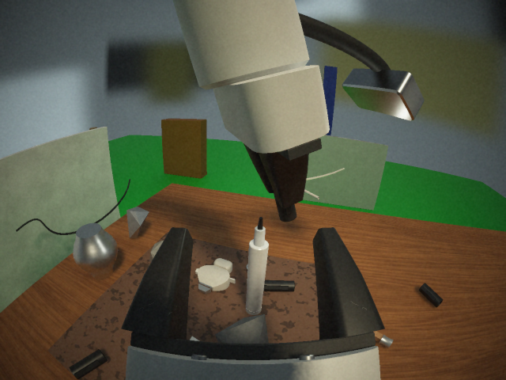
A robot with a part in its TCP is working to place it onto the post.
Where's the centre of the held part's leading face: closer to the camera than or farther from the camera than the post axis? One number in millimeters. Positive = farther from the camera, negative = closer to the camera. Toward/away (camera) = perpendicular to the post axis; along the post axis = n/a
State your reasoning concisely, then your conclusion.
Bottom at (288,217), post at (260,217)
Gap along the axis ≈ 3.4 mm
Pushed straight on, it lands at (287,221)
Its miss has a component of 0.5 px closer to the camera
Scale that way ≈ 0.63 px/mm
Offset = 0.5 / 0.63 = 0.8 mm
Final answer: -0.8

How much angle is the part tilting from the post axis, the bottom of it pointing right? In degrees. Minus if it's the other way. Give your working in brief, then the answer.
Bottom at (288,217)
10 mm back along its center line: (285,206)
If it were straight, that would be at (289,205)
The difference has a component of 4.0 px left
At about 1.32 px/mm, that's 4.0 / 1.32 = 3.0 mm
Its back end leans asin(3.0 / 10) = 17° that way, so its bottom points right
Final answer: +17

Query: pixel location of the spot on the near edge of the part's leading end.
(288,221)

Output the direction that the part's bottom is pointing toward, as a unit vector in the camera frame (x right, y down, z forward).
[0.26, 0.90, 0.35]

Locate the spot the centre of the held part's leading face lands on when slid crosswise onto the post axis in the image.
(261,214)

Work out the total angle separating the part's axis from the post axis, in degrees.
18
